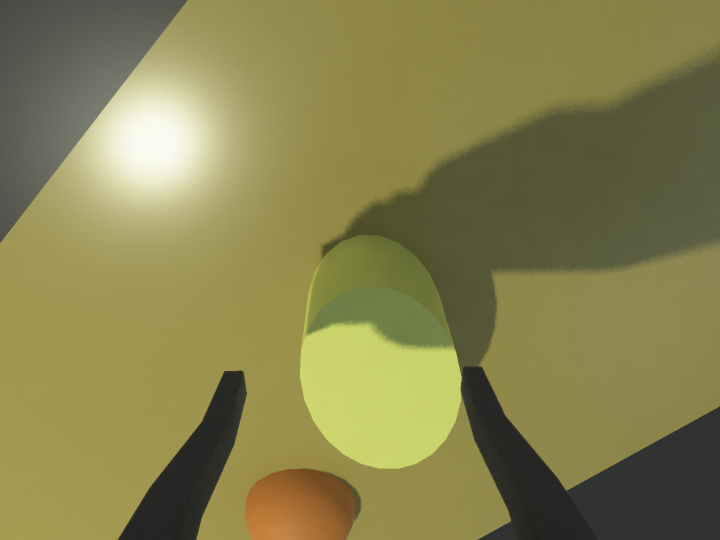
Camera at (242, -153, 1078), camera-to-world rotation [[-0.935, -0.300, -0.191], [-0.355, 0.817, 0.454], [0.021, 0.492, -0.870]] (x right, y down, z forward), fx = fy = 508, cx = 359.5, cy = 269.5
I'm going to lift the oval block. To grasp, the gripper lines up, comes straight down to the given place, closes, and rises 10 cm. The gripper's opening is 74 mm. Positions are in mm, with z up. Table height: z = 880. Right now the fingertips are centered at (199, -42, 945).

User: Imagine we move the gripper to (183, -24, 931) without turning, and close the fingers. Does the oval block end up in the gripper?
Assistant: No
